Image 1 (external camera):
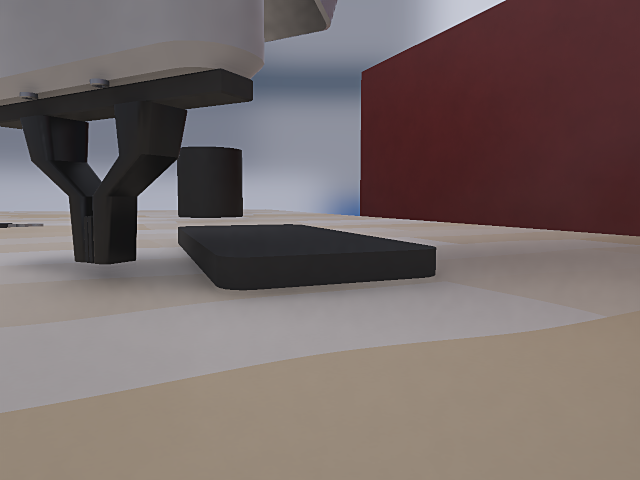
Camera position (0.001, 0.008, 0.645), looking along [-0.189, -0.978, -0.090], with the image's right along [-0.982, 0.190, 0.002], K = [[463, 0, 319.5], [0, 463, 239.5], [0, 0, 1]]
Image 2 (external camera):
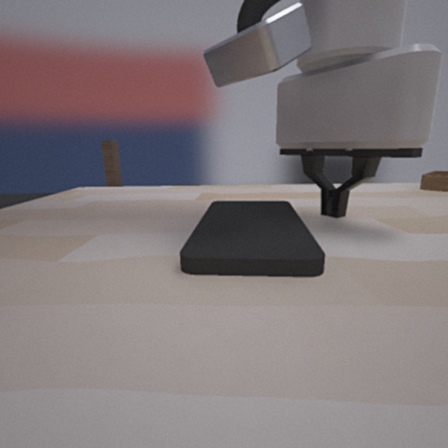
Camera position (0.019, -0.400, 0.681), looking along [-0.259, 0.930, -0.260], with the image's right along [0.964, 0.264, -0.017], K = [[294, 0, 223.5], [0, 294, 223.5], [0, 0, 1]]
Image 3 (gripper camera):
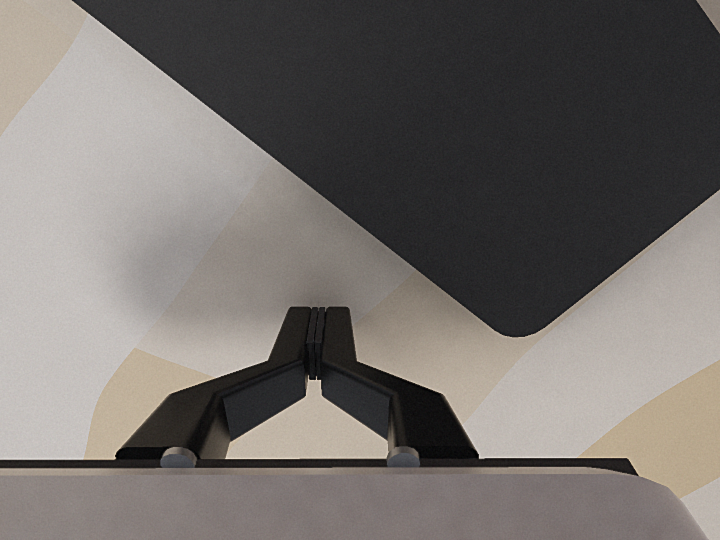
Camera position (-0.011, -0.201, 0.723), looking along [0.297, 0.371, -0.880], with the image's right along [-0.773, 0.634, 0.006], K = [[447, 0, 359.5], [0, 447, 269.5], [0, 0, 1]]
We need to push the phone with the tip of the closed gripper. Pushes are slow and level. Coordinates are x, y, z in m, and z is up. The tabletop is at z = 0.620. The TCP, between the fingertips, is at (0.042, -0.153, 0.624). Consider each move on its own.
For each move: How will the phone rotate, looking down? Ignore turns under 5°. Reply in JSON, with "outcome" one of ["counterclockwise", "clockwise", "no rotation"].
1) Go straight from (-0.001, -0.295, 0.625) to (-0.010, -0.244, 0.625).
{"outcome": "no rotation"}
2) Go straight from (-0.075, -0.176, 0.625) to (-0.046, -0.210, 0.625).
{"outcome": "counterclockwise"}
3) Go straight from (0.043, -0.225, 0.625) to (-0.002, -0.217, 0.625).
{"outcome": "clockwise"}
